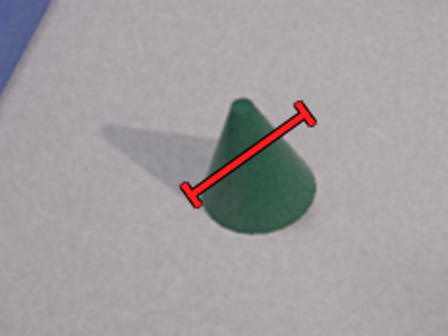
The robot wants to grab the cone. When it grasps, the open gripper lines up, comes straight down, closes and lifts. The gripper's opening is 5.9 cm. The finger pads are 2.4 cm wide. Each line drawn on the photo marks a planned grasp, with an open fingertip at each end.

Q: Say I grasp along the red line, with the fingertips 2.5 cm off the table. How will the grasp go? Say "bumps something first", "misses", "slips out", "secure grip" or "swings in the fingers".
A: secure grip
